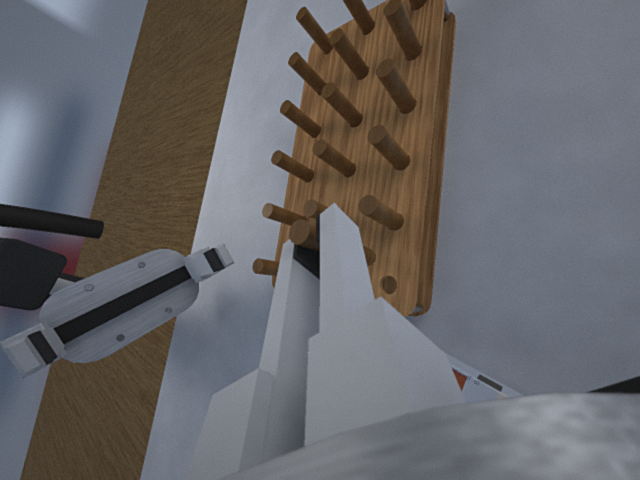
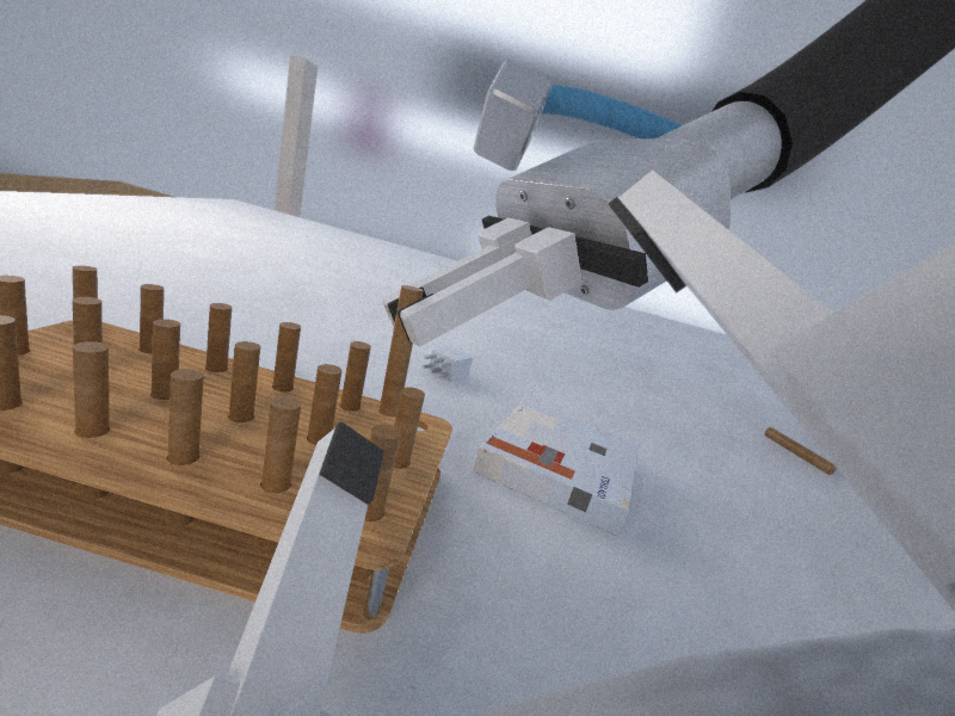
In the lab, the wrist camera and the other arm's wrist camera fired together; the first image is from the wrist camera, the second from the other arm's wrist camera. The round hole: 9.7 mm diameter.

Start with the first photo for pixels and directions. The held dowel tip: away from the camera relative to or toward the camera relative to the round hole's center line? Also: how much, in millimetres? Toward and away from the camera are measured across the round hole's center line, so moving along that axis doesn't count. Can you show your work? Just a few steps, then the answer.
The first photo: tip at (367, 257), round hole at (388, 284)
The second photo: tip at (389, 412), round hole at (418, 425)
Let g be the gap along the axis, d the offset away from the first photo's camera, and s the offset downward in the first photo
s ≈ -11.7 mm
In the first photo it looks 11.6 mm out along the axis: 0.4 g + 0.91 d + 0.09 s = 11.6
In the second photo it looks 3.0 mm out along the axis: 0.88 g - 0.46 d - 0.11 s = 3.0
Solving: g = 7.5 mm, d = 10.6 mm
=> Away, 10.6 mm
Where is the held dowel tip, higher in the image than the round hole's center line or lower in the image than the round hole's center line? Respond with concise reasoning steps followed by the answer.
Tip at (367, 257), round hole at (388, 284)
Gap along the axis ≈ 7.5 mm
Pushed straight in, it lands at (374, 259)
Its miss has a component of 22.1 px up in the image
Scale that way ≈ 1.89 px/mm
Offset = 22.1 / 1.89 = 11.7 mm
=> Higher
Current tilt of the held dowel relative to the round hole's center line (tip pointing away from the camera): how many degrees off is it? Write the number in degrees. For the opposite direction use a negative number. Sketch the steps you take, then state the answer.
If it were straight, the held dowel would be seen about 29° from end-on
It's seen about 27° from end-on
Its back end leans 29 - 27 = 2° toward the camera, so its tip points away from the camera
=> +2
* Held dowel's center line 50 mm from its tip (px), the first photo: (310, 236)
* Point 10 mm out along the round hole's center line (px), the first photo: (379, 283)
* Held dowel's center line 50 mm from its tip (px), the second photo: (409, 304)
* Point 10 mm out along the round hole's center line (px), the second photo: (422, 406)
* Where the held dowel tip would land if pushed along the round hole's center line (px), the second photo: (386, 427)
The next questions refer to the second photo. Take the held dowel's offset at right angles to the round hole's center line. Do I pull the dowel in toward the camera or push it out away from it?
Push it out away from the camera, 7.1 mm.
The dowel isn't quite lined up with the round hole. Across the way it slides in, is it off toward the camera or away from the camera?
toward
